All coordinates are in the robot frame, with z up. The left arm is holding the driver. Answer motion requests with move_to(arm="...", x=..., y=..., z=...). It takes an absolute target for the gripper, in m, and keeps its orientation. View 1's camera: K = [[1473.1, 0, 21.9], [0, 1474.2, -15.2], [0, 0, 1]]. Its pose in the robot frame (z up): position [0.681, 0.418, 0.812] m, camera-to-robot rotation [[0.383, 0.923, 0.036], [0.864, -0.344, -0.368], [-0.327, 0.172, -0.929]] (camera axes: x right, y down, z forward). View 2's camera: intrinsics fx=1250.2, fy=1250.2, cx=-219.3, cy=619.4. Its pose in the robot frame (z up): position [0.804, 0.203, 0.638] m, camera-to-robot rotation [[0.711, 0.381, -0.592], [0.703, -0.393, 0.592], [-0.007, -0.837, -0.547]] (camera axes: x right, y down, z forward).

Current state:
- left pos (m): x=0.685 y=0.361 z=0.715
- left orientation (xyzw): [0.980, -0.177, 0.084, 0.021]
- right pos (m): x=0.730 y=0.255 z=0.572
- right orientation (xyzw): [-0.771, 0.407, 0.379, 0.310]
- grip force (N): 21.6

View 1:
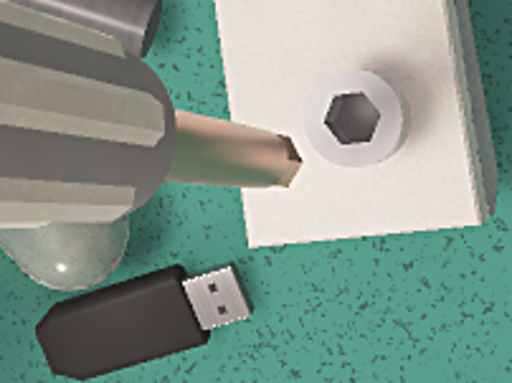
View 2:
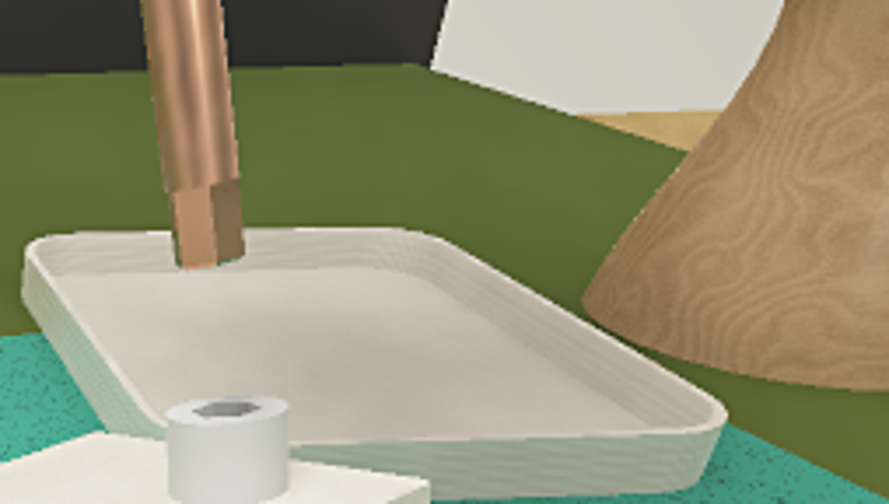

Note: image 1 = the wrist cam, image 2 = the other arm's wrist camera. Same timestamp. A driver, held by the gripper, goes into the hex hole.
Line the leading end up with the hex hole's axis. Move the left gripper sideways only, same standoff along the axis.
move_to(arm="left", x=0.682, y=0.371, z=0.714)
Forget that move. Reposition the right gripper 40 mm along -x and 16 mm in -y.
move_to(arm="right", x=0.690, y=0.239, z=0.572)
